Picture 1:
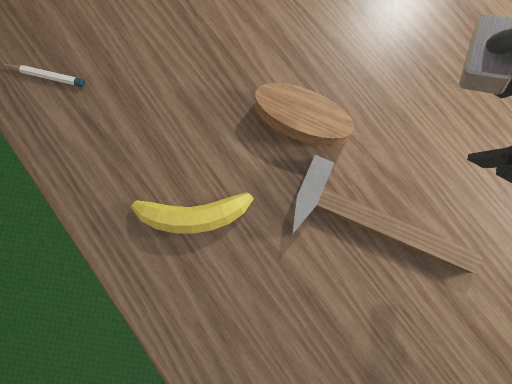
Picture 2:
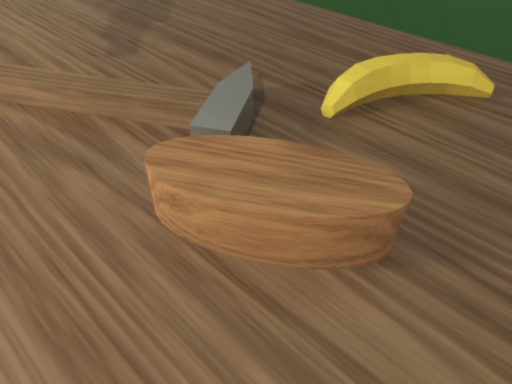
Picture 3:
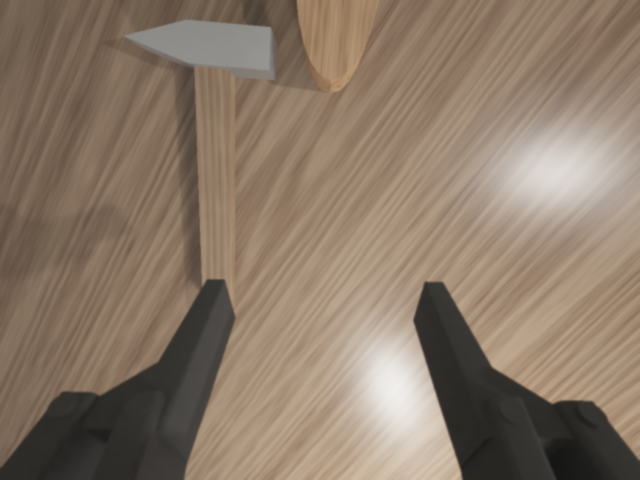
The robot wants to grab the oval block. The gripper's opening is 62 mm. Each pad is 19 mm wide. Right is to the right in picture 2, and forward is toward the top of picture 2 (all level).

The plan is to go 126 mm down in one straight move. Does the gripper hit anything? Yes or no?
No
